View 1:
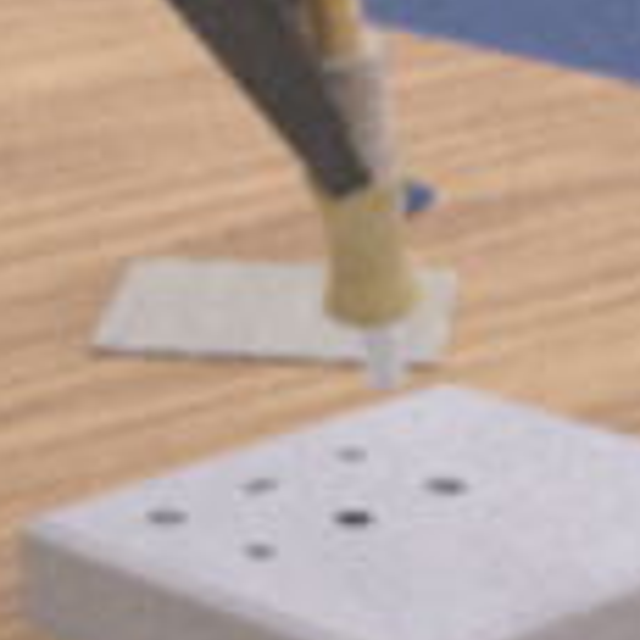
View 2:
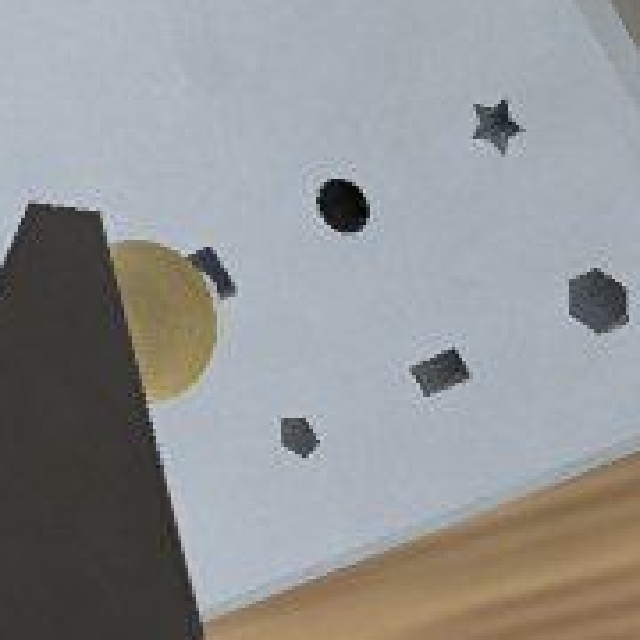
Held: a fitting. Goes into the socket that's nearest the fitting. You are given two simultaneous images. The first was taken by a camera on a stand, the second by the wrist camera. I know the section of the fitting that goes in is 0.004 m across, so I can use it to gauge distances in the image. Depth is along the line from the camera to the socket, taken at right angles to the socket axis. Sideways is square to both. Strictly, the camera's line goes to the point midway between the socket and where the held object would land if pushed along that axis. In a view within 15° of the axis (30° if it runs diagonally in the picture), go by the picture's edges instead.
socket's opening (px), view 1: [354, 518]
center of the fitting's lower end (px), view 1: [386, 379]
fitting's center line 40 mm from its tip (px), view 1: [339, 65]
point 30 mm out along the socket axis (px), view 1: [362, 257]
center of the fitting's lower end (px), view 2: [192, 296]
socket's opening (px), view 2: [343, 206]
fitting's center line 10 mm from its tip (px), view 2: [143, 319]
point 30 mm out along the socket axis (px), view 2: [118, 367]
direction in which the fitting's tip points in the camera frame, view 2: [0.40, -0.20, 0.89]
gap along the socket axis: 0.0155 m
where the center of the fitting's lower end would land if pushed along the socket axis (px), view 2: [303, 217]
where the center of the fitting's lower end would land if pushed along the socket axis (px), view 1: [382, 511]
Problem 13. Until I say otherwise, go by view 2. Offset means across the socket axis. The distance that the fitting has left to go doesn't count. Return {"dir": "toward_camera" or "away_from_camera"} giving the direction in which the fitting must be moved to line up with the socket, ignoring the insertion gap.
{"dir": "toward_camera"}
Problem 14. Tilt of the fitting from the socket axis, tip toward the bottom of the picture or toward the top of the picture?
down
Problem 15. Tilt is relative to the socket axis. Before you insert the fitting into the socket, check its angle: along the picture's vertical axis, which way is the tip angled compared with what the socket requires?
Down
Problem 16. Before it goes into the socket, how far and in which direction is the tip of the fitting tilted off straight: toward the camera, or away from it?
19° away from the camera
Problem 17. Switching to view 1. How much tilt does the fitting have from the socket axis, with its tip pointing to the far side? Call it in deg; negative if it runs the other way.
18
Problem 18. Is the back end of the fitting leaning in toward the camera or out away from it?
toward
